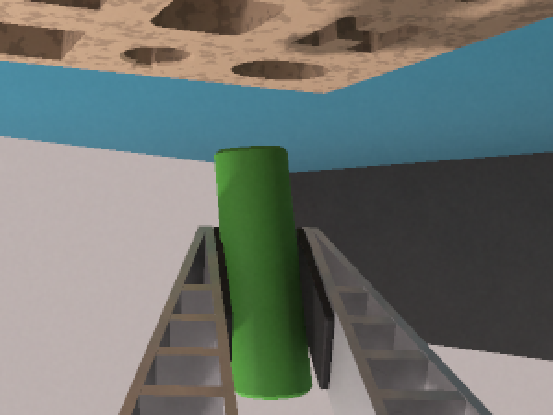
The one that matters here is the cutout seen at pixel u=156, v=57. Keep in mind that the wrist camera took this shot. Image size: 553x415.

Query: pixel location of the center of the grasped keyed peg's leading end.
(249, 149)
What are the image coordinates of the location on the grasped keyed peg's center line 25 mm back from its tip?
(260, 263)
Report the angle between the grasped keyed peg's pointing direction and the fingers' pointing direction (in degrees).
58 deg
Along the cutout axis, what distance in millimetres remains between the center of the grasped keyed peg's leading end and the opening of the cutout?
24.0 mm
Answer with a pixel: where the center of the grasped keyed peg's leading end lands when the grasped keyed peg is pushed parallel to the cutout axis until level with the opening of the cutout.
(247, 50)
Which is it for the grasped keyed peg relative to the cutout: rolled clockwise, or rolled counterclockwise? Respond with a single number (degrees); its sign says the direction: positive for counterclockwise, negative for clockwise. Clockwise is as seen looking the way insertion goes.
20
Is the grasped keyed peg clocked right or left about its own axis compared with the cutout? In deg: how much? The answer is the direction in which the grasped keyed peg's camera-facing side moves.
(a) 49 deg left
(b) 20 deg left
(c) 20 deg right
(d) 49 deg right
b
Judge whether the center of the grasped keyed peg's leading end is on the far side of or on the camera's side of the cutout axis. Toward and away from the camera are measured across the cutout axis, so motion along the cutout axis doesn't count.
Camera's side
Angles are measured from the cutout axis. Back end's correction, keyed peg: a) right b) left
b
